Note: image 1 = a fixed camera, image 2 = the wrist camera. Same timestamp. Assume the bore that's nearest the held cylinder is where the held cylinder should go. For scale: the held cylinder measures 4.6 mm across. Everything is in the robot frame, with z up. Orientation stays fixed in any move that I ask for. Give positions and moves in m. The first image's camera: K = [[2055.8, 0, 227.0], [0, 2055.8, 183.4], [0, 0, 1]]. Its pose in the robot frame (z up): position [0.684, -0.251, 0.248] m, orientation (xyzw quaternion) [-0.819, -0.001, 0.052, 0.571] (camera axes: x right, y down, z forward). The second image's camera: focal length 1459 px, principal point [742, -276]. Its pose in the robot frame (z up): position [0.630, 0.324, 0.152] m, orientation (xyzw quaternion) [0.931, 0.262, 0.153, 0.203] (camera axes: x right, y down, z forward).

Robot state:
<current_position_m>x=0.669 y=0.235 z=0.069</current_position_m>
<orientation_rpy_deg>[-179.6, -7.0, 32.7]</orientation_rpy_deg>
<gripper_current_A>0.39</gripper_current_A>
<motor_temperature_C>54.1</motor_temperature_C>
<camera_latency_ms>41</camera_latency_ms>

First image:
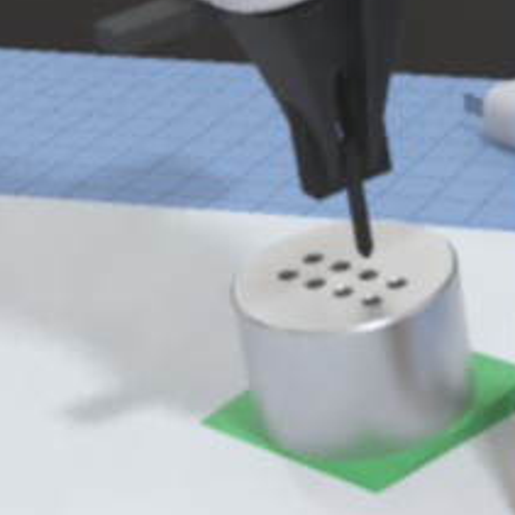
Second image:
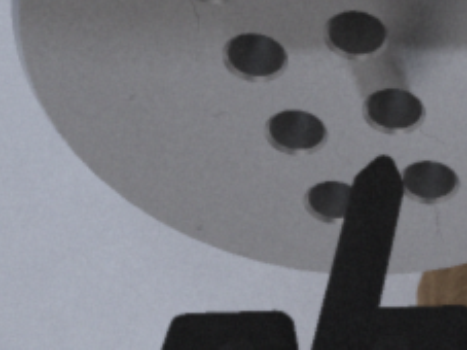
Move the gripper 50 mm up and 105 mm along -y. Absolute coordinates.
x=0.669 y=0.130 z=0.119
